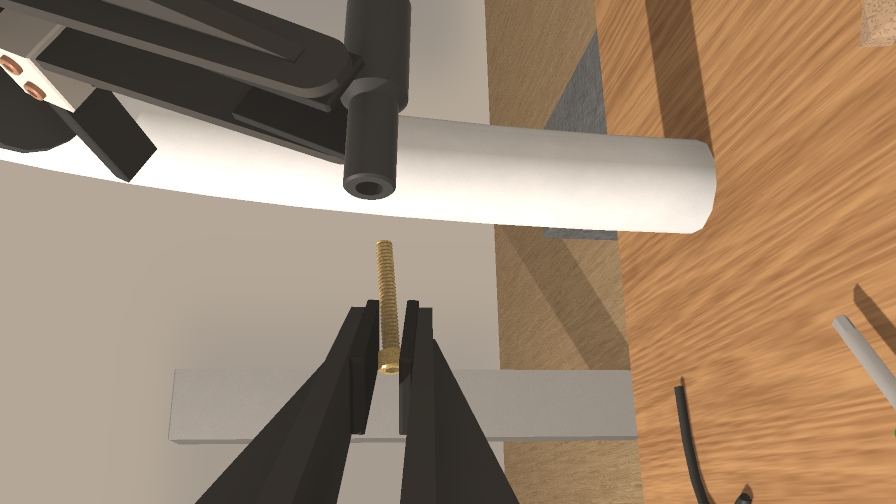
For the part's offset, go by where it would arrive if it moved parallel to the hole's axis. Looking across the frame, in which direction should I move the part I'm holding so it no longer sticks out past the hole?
To the left.

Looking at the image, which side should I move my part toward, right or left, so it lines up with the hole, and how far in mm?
Left, 2.8 mm

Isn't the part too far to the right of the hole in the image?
Yes

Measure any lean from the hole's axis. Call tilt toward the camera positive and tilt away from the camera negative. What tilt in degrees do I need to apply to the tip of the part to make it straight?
+4.7°

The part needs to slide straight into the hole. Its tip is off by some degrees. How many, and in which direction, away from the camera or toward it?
4.7 degrees, away from the camera.

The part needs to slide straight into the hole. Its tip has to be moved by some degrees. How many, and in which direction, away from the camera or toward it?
4.7 degrees, toward the camera.

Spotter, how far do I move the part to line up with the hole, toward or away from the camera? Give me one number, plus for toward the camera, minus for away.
+16.5 mm

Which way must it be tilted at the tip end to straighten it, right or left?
right
